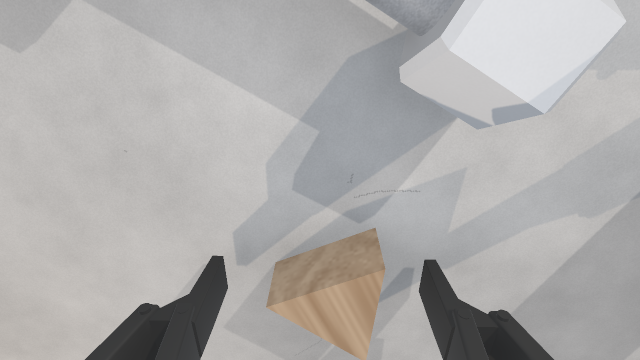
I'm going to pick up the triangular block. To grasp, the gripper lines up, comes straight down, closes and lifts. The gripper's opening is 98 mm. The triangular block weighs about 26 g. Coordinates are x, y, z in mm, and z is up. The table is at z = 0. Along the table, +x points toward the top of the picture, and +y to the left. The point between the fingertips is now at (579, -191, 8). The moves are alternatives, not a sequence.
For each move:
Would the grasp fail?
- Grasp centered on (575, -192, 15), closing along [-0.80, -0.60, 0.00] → No.
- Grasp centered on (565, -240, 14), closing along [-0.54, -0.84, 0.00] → Yes.
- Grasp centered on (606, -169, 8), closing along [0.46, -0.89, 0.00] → Yes.
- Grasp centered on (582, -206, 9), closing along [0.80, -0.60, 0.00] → No.
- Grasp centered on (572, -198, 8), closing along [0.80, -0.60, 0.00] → No.
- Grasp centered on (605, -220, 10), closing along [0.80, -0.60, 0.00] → Yes.
